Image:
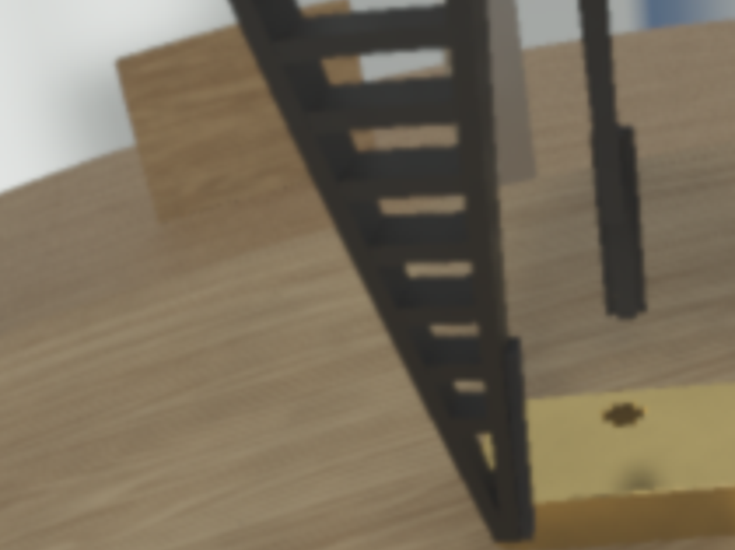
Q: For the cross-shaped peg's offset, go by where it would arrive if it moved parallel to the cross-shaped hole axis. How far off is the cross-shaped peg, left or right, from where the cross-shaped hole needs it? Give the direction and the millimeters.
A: 3 mm right
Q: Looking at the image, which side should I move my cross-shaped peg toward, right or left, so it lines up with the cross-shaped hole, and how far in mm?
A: Left, 3 mm
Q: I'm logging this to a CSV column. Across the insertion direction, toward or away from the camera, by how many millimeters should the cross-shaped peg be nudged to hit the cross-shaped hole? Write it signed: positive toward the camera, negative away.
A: 6
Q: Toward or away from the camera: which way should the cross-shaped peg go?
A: Toward the camera
